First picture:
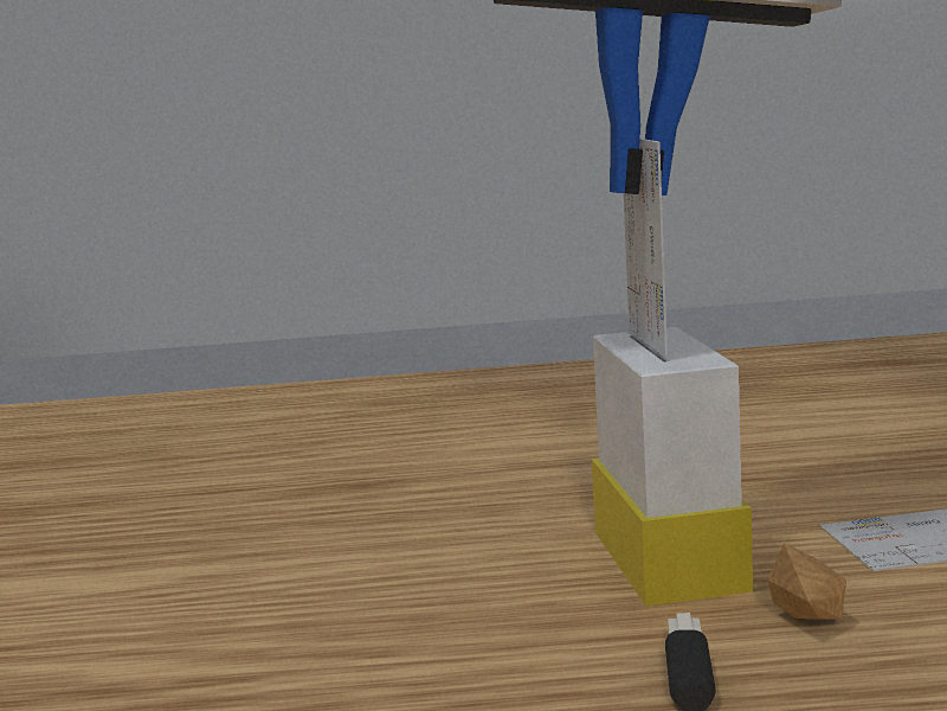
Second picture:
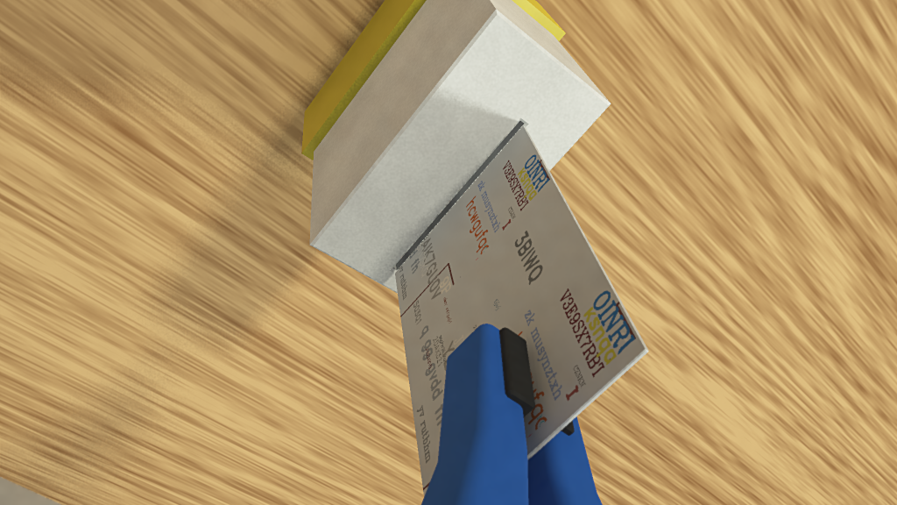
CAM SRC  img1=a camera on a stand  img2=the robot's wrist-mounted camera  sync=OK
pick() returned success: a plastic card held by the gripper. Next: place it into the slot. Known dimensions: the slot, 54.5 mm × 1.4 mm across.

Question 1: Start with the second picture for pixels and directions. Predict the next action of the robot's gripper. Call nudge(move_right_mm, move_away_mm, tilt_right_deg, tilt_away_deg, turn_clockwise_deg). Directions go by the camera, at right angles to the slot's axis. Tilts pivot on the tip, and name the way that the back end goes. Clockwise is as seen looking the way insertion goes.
nudge(-0.1, 0.1, 0, 0, 0)
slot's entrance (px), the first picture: (647, 347)
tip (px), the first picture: (647, 342)
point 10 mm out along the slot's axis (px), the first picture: (646, 324)
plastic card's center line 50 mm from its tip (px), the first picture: (642, 225)
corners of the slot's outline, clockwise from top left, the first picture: (629, 334), (632, 334), (667, 360), (664, 360)
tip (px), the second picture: (456, 203)
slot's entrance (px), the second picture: (455, 200)
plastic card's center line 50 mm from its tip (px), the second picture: (491, 321)
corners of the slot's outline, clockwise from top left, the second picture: (518, 124), (522, 127), (398, 269), (394, 267)
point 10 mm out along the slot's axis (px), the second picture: (461, 219)
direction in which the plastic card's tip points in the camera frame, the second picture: [-0.13, -0.54, 0.83]
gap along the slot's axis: 1.9 mm
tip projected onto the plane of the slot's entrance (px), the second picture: (455, 200)
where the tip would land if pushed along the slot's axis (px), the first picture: (647, 347)
